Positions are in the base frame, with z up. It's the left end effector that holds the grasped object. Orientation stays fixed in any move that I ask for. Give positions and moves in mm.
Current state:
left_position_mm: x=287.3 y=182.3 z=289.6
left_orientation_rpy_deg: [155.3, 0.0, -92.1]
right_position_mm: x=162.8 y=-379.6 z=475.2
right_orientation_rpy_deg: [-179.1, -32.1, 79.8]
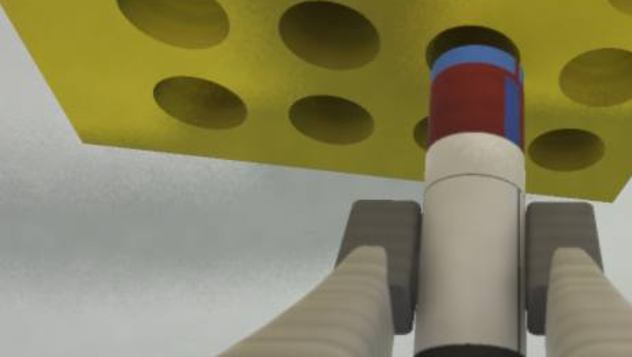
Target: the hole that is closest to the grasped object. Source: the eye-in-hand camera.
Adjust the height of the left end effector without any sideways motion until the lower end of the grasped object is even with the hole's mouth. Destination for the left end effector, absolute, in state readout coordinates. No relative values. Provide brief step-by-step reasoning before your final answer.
Now at x=287.3 y=182.3 z=289.6
Move by x=0.0 y=0.0 z=-2.3
x: 287.3 + 0.0 = 287.3
y: 182.3 + 0.0 = 182.3
z: 289.6 - 2.3 = 287.3
=> x=287.3 y=182.3 z=287.3
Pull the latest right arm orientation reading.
[-179.1, -32.1, 79.8]
